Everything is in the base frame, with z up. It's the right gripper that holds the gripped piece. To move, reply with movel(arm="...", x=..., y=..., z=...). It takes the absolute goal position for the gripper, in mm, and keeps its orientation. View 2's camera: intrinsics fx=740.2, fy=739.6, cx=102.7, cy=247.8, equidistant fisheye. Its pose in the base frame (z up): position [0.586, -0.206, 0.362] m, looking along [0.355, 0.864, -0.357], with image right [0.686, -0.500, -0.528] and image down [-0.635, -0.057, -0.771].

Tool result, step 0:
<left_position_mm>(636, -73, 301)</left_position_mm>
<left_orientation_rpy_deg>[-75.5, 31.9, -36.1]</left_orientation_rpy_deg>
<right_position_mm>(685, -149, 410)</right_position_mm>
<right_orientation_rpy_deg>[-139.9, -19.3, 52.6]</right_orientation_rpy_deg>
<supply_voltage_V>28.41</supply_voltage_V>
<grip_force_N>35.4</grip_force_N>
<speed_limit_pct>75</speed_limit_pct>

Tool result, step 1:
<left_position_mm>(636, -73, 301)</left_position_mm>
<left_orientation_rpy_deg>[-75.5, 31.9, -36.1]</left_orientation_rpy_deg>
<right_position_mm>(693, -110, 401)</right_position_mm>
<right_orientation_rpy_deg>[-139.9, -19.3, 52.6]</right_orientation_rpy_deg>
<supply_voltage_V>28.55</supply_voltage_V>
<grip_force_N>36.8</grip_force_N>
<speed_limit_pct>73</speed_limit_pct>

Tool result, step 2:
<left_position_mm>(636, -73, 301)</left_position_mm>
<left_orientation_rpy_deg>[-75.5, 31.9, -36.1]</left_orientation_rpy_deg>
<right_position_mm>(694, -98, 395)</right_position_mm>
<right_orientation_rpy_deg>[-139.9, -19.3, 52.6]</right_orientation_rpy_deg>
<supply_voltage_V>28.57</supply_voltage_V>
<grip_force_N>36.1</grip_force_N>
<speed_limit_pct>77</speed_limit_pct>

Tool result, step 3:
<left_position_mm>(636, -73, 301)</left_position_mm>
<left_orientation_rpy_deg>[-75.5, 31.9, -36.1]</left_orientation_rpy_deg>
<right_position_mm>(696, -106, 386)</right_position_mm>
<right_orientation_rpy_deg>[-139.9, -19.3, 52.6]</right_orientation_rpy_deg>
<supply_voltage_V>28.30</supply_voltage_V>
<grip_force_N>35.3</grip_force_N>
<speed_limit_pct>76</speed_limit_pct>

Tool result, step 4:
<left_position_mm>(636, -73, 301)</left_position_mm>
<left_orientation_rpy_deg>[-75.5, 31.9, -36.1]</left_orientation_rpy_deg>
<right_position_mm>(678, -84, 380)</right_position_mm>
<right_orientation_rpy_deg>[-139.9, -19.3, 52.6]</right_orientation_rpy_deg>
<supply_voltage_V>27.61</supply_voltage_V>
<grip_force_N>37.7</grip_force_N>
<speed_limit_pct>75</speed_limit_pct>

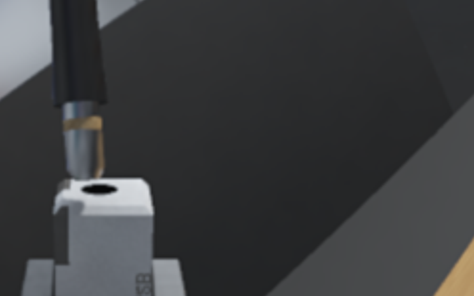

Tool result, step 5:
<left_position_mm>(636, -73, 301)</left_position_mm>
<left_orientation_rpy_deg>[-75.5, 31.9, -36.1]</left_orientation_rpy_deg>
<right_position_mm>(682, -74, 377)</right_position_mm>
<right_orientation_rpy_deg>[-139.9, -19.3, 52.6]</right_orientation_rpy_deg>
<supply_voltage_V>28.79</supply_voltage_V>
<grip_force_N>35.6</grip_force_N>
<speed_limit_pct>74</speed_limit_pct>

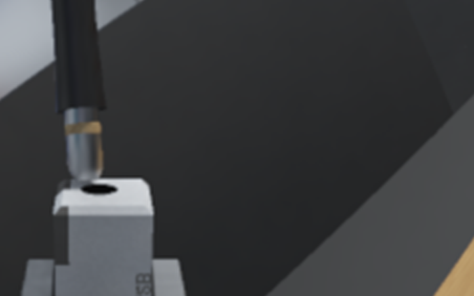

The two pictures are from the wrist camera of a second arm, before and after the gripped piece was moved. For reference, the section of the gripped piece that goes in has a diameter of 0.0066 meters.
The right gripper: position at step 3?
(696, -106, 386)
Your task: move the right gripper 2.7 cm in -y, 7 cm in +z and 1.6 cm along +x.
movel(arm="right", x=698, y=-101, z=447)
